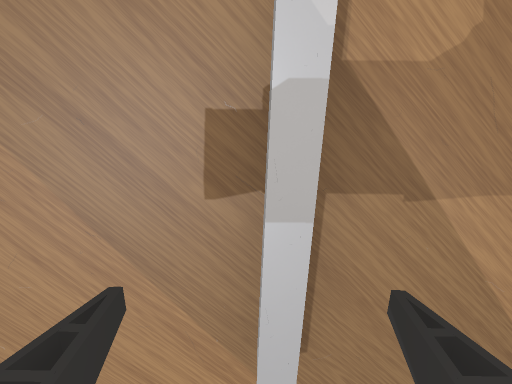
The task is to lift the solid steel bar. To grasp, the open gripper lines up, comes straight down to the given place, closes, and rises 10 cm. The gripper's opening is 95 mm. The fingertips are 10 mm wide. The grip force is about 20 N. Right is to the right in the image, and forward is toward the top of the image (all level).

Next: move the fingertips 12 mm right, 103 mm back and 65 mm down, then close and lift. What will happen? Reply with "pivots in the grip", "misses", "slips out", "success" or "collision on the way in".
pivots in the grip

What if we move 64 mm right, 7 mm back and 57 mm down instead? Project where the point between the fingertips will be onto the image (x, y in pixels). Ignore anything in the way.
[381, 239]

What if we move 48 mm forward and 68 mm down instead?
[257, 127]
